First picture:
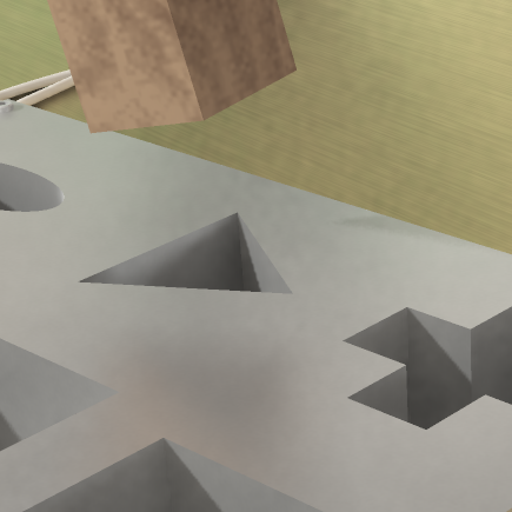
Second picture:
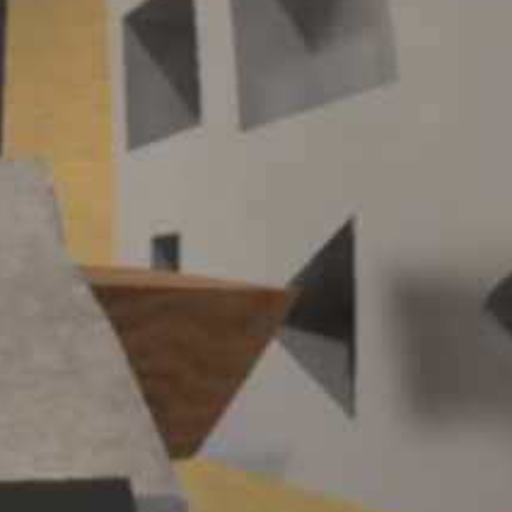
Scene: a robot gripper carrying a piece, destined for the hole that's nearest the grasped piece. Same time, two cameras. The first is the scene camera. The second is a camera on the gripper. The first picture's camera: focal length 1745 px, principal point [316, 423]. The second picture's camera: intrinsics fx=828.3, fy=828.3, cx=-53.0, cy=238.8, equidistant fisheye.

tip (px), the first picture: [196, 107]
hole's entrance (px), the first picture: [202, 261]
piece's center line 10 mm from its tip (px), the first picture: [180, 55]
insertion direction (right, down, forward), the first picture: [0.05, 0.87, 0.49]
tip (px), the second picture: [209, 339]
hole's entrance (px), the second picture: [318, 318]
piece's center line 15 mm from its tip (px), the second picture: [157, 341]
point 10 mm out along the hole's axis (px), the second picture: [282, 319]
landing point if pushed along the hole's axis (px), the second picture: [322, 334]
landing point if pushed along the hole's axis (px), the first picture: [210, 253]
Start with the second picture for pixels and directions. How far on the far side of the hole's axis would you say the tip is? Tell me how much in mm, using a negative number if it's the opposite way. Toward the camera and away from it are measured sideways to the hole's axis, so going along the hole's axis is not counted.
-1.4
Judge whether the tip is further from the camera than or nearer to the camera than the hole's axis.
nearer
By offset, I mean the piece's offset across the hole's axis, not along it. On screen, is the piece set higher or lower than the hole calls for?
lower
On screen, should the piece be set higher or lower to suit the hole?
higher
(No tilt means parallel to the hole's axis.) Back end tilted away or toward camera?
toward
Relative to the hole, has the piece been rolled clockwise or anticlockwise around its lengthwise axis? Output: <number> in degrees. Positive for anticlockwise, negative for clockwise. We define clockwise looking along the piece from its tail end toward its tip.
-37
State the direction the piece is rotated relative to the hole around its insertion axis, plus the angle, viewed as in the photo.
clockwise, 37°
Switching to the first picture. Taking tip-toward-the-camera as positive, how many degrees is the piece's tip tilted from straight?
13 degrees
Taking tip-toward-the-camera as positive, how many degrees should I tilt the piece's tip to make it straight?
-13 degrees
